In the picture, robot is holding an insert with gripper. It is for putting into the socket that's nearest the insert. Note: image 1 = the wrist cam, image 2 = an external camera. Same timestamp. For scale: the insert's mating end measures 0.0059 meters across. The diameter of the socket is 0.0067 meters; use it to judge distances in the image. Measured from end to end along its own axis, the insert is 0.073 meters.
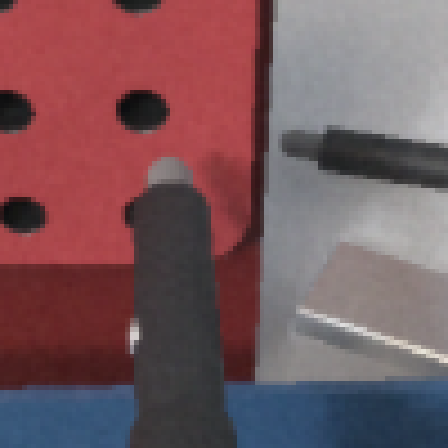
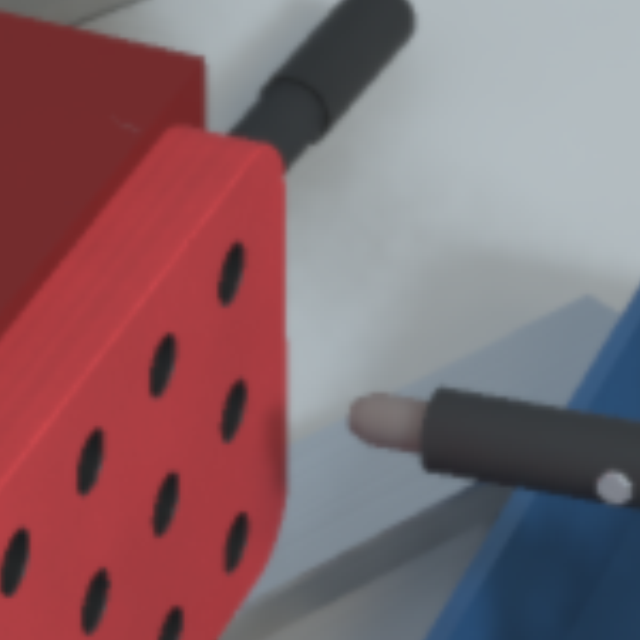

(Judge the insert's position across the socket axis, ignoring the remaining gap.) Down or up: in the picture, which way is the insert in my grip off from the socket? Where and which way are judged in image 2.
up
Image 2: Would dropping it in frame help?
Yes
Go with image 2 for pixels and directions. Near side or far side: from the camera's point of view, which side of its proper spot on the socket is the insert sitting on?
Far side
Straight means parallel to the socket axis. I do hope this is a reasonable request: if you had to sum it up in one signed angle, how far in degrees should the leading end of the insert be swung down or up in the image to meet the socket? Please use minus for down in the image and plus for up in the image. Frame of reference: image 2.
+3°
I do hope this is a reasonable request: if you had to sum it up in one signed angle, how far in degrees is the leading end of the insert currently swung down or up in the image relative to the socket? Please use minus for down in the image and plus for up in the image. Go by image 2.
-3°
